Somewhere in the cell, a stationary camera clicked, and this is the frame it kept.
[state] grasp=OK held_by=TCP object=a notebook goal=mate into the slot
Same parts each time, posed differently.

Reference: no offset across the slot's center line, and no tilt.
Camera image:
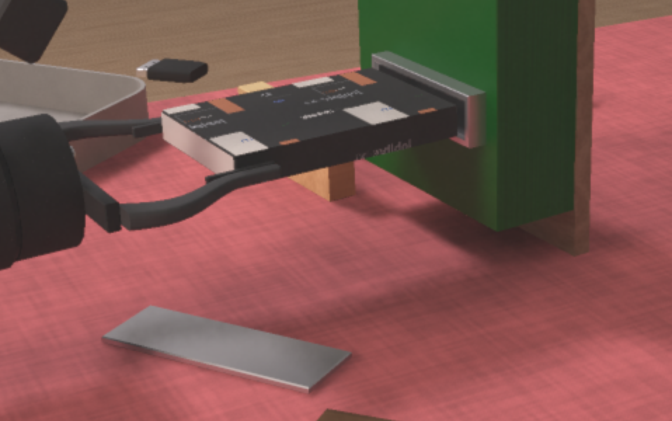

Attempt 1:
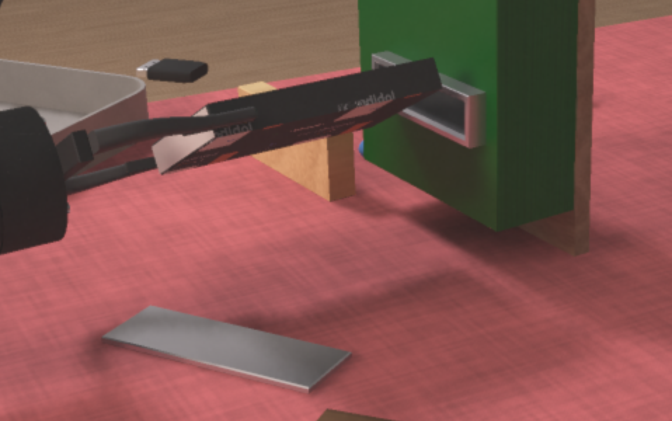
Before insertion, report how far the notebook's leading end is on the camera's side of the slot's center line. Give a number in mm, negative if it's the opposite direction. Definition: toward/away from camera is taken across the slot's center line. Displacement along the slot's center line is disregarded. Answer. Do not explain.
1.8
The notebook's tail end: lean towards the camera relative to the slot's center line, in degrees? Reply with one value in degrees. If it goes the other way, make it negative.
0
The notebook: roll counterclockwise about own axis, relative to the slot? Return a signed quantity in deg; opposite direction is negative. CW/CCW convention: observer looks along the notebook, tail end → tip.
30
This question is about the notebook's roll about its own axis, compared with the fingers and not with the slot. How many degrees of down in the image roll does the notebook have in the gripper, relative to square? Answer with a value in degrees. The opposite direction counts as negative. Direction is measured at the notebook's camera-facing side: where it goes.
-1
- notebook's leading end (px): [402, 93]

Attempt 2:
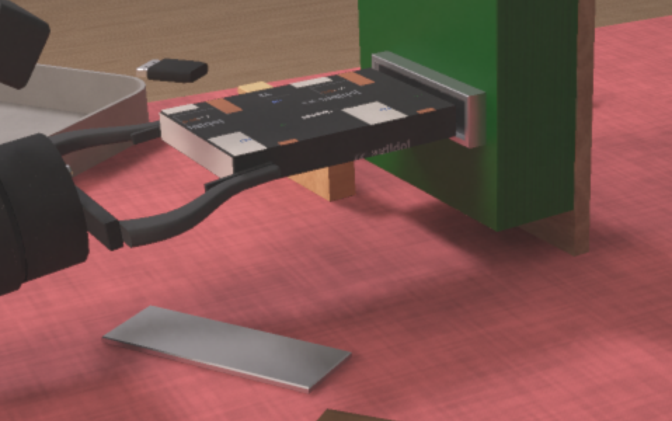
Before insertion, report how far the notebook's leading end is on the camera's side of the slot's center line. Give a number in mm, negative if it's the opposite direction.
0.4
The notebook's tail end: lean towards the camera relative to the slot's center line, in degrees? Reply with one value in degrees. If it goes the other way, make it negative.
0
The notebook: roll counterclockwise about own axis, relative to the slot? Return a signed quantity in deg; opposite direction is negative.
0
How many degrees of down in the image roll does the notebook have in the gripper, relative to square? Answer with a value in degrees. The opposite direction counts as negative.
0
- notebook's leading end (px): [413, 100]

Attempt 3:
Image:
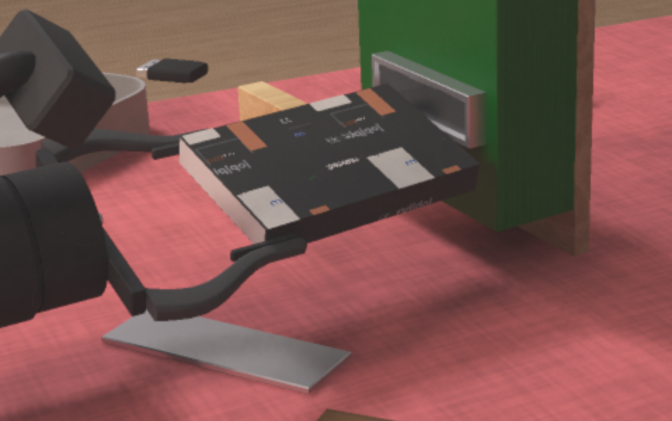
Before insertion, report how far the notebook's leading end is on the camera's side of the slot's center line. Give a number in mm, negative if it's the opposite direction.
8.8
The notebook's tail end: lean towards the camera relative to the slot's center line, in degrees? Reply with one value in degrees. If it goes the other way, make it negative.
3
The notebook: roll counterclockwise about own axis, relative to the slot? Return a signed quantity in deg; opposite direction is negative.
-17
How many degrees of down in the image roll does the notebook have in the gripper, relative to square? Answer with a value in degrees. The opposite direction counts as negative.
0
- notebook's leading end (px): [431, 134]

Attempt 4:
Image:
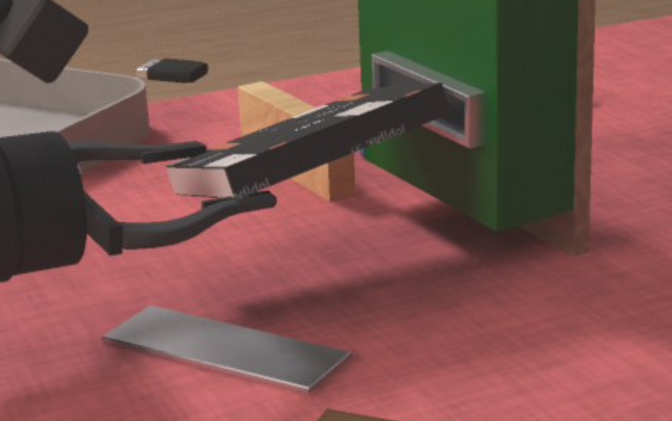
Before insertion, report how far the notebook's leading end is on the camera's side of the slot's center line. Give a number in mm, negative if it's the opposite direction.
-5.0
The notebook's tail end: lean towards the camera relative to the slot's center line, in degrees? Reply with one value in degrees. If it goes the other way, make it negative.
-2
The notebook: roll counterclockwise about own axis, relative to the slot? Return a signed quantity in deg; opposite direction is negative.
17
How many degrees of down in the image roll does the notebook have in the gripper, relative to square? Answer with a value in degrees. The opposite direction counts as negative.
-19
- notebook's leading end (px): [408, 100]

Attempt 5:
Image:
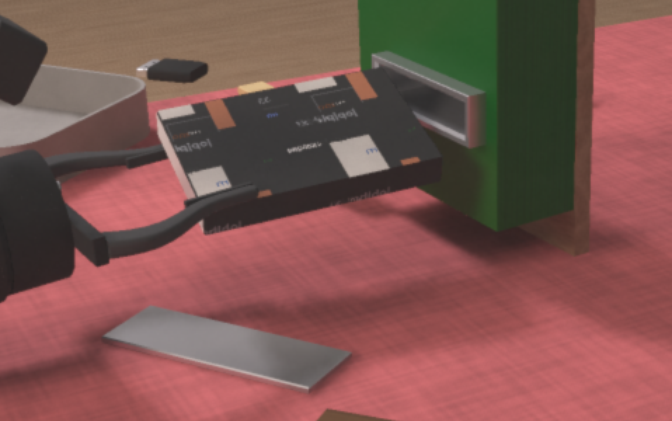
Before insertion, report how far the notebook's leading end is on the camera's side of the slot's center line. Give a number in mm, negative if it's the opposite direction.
0.3
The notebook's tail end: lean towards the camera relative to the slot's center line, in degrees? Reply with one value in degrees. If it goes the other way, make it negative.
-11
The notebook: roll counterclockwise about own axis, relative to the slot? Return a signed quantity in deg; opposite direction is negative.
-18
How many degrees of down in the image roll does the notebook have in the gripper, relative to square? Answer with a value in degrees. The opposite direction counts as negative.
18
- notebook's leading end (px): [411, 122]
